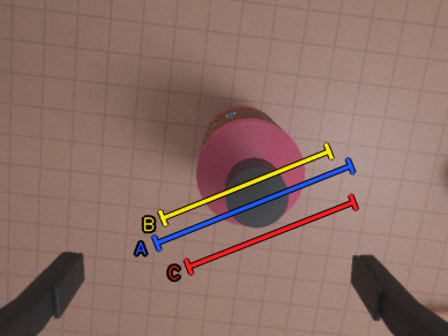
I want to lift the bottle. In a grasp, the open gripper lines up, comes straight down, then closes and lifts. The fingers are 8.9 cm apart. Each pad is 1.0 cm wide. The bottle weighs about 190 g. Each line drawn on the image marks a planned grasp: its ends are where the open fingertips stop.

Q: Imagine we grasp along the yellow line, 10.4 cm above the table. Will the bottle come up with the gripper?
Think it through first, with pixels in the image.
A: Open fingertips: (162, 218) and (328, 151)
Way in: clear.
The fingers overlap it by 2.1 cm from their tips.
Width at the pads: 2.8 cm
Once gripped, the pads press on it about 20° from head-on.
Weight: about 190 g
Center of mass: (246, 159), 0.1 cm horizontally from the middle of where it's gripped
The pads can hold that.
Answer: Yes.
